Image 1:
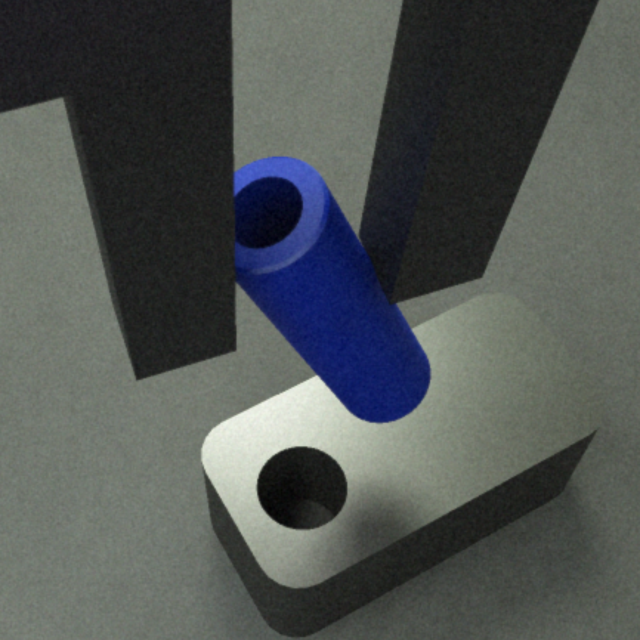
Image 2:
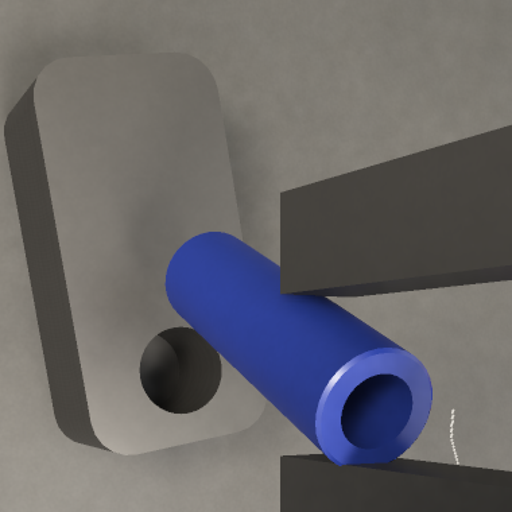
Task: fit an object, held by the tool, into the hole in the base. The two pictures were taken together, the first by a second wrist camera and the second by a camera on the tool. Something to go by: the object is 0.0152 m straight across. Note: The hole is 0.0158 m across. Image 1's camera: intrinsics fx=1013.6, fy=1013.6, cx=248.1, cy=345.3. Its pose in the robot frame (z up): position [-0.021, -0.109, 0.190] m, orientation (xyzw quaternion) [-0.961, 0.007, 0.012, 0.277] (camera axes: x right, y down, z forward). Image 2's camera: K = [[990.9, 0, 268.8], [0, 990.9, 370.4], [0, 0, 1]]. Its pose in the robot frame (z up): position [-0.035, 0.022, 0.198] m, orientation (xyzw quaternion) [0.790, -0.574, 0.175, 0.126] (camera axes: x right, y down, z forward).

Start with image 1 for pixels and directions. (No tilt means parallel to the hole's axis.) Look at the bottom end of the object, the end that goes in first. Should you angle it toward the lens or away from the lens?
toward
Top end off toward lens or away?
toward
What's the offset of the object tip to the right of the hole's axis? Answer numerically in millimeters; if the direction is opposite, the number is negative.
11
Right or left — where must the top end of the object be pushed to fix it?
It must be pushed to the right.
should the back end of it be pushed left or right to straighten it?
right
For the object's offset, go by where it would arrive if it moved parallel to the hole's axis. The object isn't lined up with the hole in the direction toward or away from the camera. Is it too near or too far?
Too far
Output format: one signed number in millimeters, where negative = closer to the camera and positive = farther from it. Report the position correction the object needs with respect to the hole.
-10
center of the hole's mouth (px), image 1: (302, 487)
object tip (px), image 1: (383, 377)
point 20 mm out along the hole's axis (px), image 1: (304, 434)
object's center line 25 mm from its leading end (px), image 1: (336, 312)
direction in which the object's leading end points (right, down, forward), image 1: [0.37, 0.38, 0.85]
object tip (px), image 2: (211, 278)
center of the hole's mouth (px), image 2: (181, 370)
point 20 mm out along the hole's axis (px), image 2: (223, 370)
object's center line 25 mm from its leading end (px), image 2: (276, 330)
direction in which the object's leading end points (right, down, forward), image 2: [-0.41, -0.36, 0.84]
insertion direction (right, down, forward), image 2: [-0.42, 0.00, 0.91]
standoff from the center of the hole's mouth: 24 mm
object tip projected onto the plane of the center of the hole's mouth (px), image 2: (162, 290)
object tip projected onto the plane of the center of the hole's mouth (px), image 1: (371, 445)
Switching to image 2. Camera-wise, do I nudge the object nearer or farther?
farther
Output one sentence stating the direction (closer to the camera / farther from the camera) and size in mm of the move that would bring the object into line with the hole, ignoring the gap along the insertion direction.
Move it 2 mm farther from the camera.
